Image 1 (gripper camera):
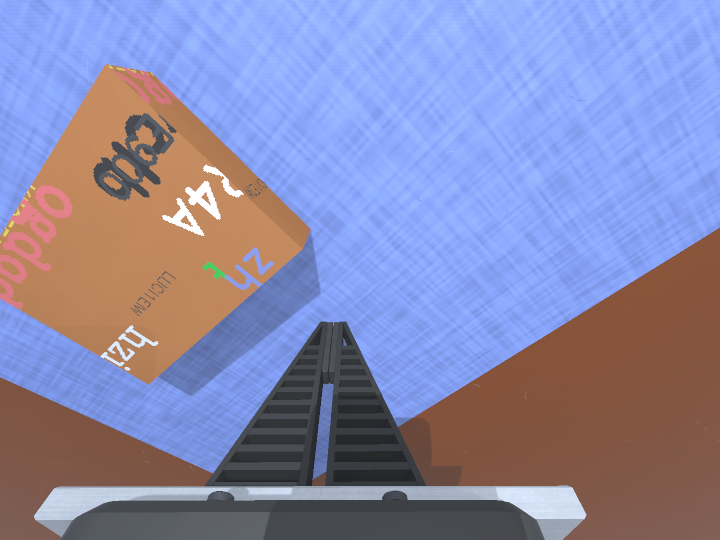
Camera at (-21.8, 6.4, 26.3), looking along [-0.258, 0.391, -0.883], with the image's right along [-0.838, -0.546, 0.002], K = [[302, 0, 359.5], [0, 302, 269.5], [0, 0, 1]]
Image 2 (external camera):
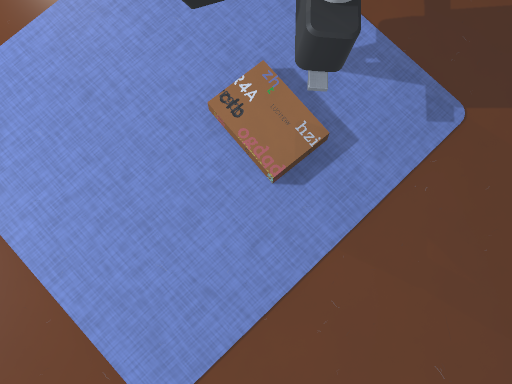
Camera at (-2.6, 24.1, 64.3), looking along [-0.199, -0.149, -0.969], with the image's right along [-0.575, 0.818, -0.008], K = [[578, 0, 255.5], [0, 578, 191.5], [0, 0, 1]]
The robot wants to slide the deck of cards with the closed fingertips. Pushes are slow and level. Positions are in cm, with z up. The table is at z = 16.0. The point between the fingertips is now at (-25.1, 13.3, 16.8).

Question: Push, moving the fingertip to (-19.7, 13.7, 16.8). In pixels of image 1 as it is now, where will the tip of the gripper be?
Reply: (197, 270)

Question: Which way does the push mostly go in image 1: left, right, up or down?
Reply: left

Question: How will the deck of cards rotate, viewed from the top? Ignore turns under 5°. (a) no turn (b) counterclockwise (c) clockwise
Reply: a
